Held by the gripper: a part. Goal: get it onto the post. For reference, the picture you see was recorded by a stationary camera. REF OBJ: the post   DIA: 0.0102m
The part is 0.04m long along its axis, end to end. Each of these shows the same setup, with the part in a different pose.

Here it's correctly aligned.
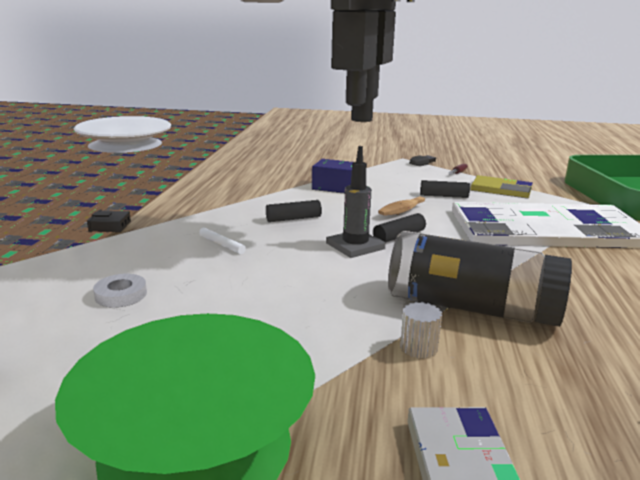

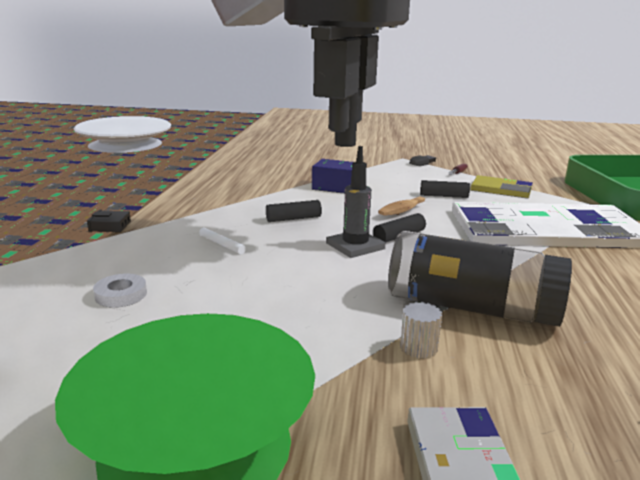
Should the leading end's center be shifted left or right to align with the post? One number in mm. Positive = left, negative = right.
-9.4
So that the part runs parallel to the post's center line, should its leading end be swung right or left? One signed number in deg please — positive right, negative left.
0
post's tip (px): [360, 146]

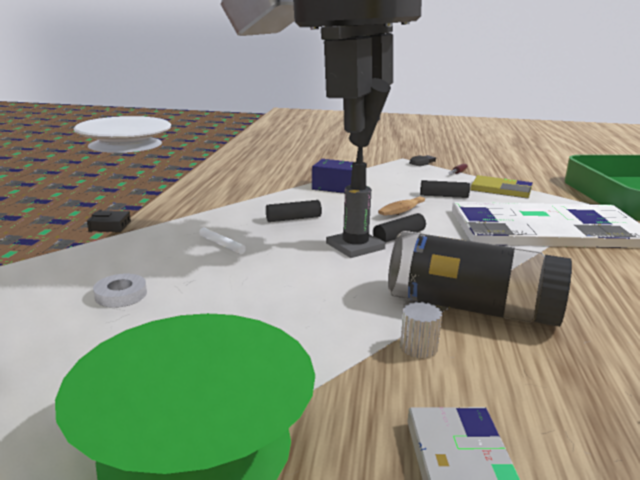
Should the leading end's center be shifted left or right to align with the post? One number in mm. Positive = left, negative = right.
-1.1
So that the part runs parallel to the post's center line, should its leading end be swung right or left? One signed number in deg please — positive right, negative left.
15
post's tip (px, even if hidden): [360, 146]

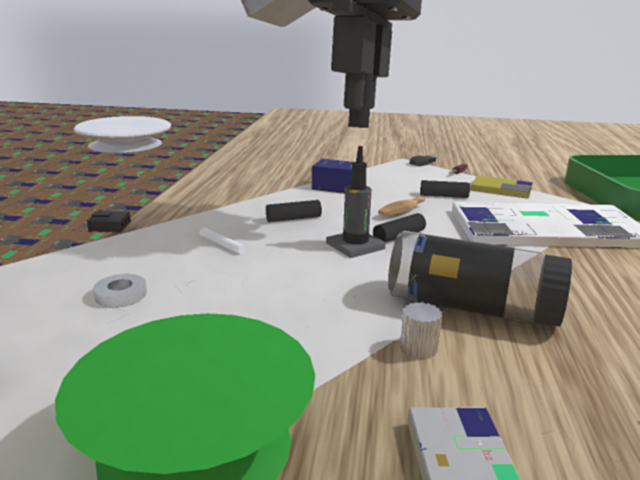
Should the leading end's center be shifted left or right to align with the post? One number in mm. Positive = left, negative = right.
-1.8
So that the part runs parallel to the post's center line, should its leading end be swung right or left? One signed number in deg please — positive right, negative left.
1
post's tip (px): [360, 146]

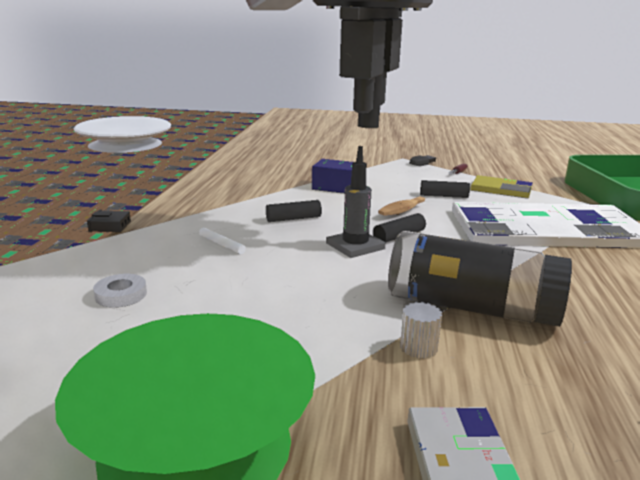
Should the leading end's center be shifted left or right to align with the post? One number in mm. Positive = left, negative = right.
4.0
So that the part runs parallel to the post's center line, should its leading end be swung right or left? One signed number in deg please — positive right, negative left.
2
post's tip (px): [360, 146]

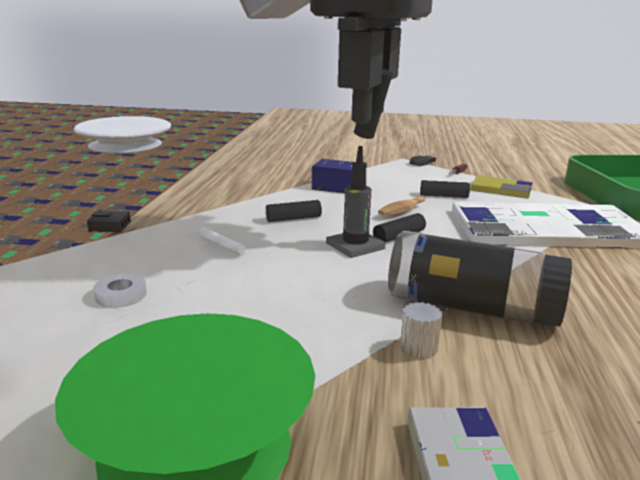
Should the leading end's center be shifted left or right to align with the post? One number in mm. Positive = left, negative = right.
1.7
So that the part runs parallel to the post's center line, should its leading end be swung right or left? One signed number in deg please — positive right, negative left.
12
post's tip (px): [360, 146]
